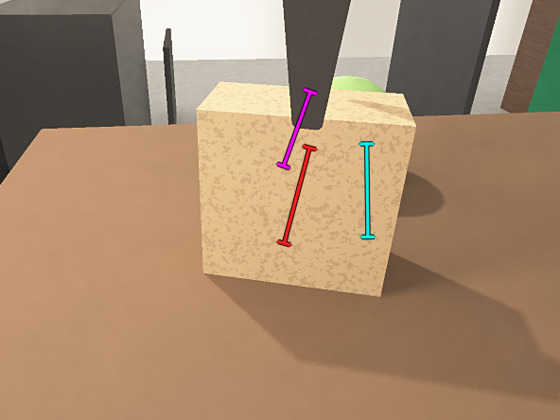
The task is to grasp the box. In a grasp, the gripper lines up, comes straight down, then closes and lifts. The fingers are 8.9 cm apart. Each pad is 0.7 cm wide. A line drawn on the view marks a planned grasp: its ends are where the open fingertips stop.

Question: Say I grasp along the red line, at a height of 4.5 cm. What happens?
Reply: It's held firmly, and lifts cleanly.
